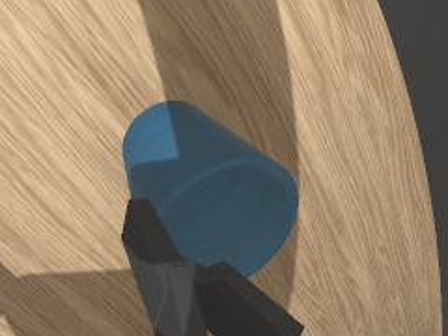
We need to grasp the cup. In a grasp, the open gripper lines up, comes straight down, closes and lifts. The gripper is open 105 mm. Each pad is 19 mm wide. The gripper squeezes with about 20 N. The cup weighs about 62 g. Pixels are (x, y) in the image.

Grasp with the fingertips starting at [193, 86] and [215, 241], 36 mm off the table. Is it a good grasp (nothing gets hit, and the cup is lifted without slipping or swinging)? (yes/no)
yes
